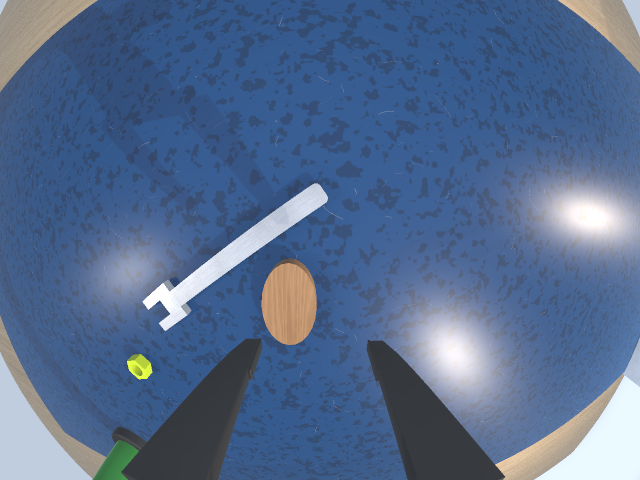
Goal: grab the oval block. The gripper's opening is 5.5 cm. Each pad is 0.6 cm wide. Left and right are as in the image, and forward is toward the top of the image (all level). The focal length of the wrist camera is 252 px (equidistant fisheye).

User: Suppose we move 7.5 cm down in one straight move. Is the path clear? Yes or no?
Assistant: No

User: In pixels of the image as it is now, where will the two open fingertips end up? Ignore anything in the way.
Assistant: (280, 290) and (350, 291)

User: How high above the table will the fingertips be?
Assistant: -0.1 cm
